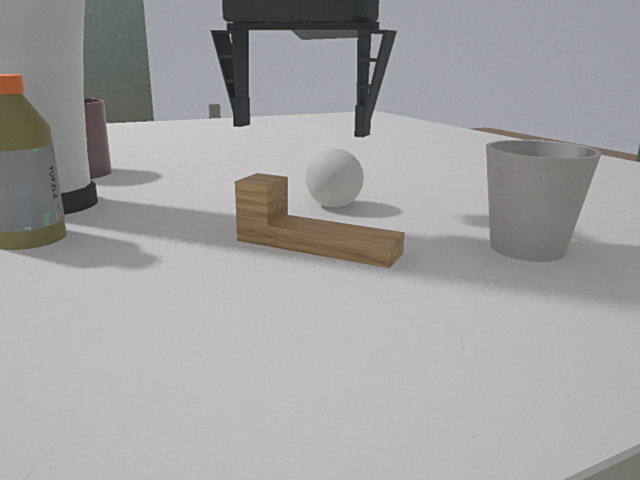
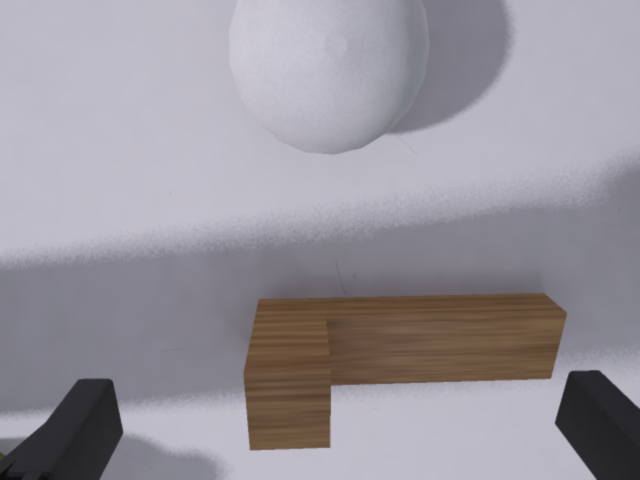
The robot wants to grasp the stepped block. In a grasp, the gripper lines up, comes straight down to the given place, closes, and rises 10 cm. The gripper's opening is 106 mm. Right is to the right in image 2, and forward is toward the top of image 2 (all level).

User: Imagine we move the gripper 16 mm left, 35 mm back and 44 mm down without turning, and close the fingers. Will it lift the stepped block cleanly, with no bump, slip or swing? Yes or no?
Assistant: Yes
